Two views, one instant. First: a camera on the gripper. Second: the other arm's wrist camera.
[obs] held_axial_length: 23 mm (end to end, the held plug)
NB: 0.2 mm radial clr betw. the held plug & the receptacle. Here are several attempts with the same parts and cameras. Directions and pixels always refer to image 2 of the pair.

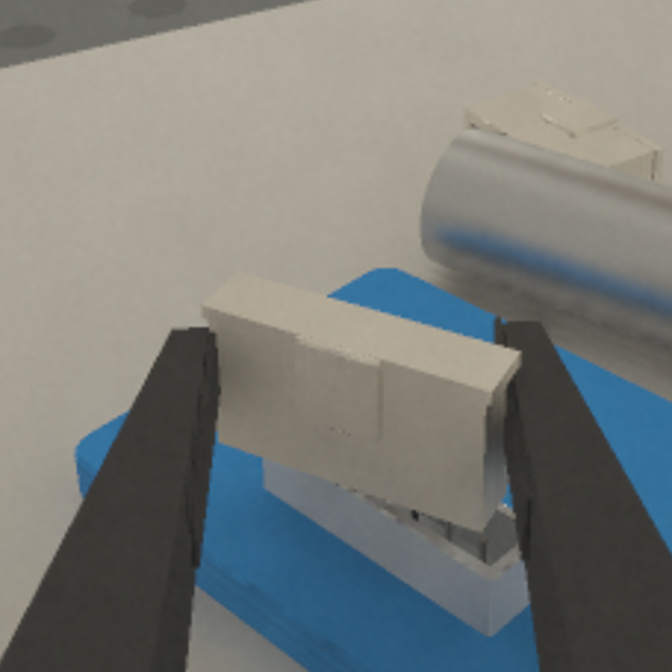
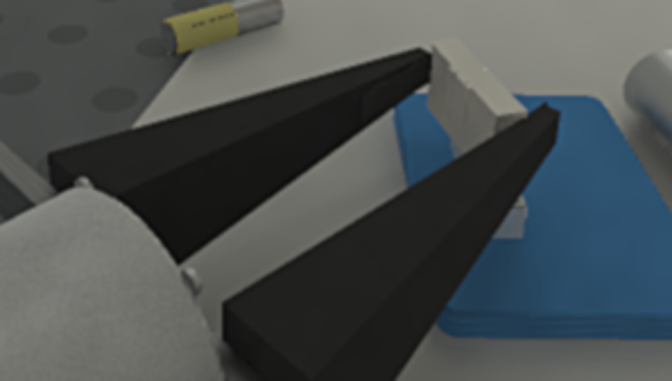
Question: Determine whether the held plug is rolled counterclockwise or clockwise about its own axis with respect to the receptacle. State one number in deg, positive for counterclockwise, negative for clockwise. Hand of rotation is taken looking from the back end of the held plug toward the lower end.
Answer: +16
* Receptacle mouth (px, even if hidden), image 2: (487, 158)

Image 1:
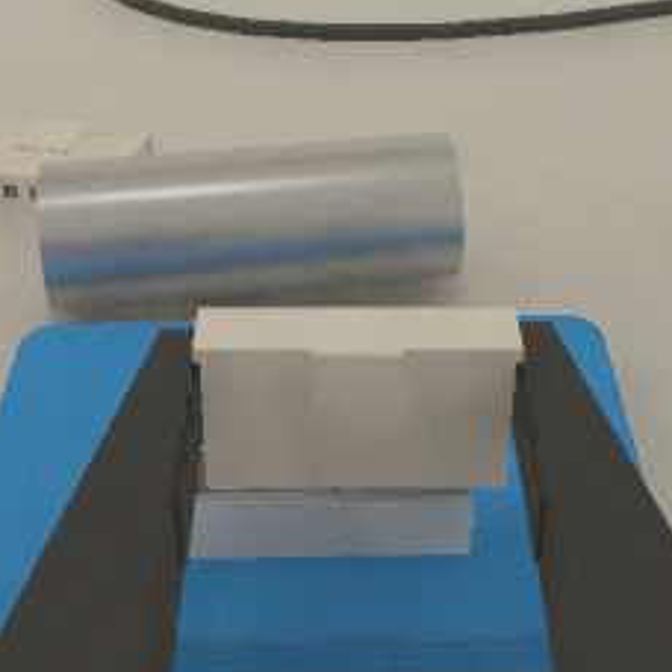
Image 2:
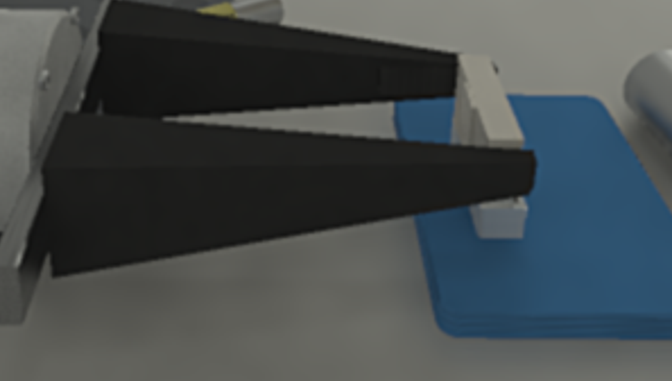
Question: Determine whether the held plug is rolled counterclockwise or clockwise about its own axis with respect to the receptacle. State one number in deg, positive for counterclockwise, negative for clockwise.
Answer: 0
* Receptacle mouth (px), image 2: (487, 158)
